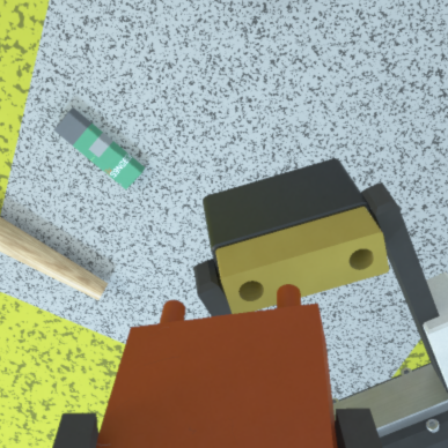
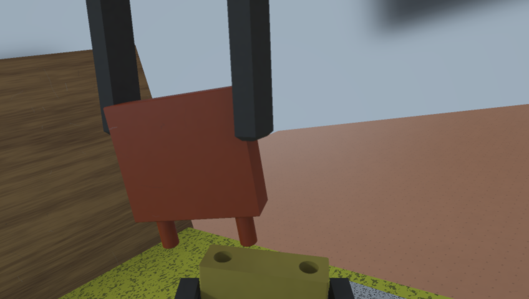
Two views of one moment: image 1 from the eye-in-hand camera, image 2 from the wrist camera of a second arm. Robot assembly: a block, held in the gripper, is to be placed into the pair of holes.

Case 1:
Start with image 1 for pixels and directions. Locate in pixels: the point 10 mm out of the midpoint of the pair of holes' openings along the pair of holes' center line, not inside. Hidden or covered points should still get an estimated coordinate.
(314, 295)
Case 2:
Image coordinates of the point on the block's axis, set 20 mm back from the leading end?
(226, 347)
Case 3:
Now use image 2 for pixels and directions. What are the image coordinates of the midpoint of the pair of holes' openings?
(265, 261)
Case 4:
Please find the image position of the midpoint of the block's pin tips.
(209, 244)
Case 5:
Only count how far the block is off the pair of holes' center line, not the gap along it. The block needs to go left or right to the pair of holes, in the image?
Right
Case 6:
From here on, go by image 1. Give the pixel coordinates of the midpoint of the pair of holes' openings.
(306, 275)
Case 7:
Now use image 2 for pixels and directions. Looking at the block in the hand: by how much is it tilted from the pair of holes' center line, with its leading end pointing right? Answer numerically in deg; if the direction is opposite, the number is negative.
10
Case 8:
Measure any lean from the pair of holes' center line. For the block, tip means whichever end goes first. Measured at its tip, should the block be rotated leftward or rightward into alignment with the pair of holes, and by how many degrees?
Leftward, 10°
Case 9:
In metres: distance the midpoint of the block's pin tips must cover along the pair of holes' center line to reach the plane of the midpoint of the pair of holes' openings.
0.0039 m
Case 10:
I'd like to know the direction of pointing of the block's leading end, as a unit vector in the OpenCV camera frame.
[0.16, 0.96, 0.24]
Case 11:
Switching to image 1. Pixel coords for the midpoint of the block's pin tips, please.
(230, 300)
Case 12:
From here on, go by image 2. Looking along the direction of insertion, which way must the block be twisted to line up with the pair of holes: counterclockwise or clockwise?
counterclockwise
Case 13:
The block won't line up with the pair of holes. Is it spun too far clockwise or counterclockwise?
It's spun 2° too far clockwise.
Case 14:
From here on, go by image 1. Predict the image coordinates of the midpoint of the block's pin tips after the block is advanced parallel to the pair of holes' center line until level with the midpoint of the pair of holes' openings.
(229, 292)
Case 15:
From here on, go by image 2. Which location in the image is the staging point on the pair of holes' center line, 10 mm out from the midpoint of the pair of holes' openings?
(265, 240)
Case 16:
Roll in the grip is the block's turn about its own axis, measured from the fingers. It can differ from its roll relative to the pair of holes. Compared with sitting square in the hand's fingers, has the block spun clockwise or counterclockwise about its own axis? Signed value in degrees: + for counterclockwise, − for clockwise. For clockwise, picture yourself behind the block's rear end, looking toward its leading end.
13
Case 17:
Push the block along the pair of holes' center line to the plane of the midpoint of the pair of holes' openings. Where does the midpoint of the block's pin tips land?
(209, 252)
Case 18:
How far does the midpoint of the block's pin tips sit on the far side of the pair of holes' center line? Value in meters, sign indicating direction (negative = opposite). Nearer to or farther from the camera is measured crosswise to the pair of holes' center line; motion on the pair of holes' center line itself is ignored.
0.0082
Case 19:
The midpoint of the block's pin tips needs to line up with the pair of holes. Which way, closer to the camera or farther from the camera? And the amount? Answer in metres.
0.0082 m closer
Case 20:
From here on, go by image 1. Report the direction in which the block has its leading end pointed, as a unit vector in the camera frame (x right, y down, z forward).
[0.08, -0.46, 0.89]
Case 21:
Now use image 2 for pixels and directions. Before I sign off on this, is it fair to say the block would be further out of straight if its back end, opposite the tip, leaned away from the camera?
Yes
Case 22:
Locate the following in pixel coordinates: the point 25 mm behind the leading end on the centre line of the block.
(196, 188)
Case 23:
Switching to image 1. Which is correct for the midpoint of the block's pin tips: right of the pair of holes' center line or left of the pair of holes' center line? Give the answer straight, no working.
Left
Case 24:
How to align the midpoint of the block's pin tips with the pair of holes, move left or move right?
Right
